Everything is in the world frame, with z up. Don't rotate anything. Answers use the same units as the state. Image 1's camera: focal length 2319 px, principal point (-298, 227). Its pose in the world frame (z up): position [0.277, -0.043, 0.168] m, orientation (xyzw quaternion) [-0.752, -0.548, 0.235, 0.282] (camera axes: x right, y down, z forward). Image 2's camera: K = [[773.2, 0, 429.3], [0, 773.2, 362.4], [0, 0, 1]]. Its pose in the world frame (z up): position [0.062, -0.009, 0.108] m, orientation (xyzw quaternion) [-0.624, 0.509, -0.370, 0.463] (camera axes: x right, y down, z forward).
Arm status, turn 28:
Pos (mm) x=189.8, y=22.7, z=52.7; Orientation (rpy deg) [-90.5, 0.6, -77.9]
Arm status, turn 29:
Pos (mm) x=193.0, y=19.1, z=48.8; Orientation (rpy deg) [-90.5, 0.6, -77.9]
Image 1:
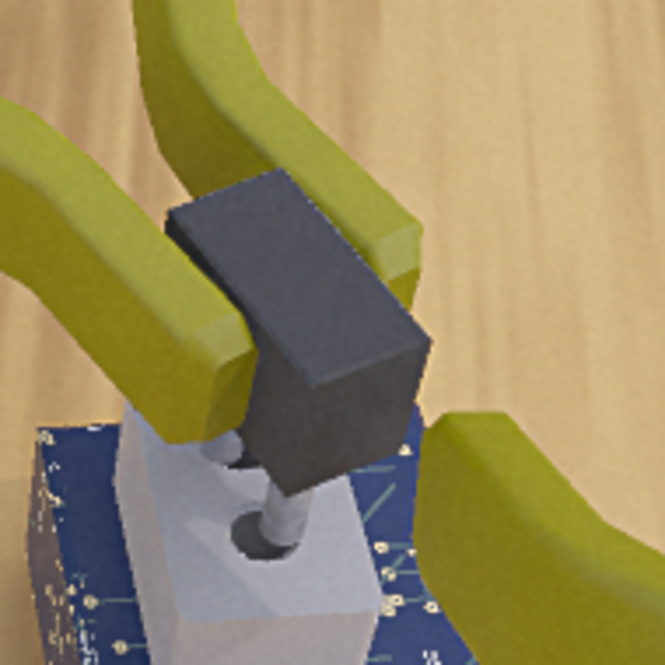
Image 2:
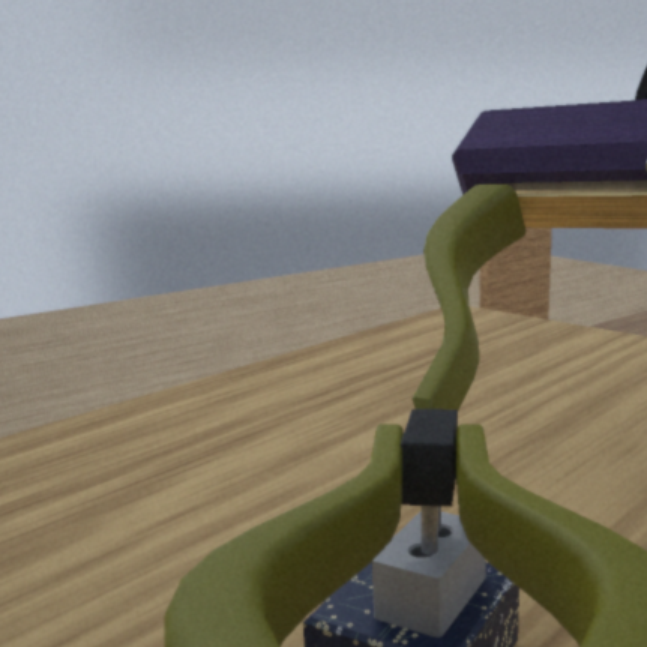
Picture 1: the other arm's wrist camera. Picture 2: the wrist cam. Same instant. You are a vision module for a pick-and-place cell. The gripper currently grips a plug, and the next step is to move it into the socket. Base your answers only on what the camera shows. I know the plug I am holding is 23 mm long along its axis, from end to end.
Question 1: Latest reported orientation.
[-90.5, 0.6, -77.9]
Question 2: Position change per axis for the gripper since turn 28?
x=3.2, y=-3.6, z=-3.9
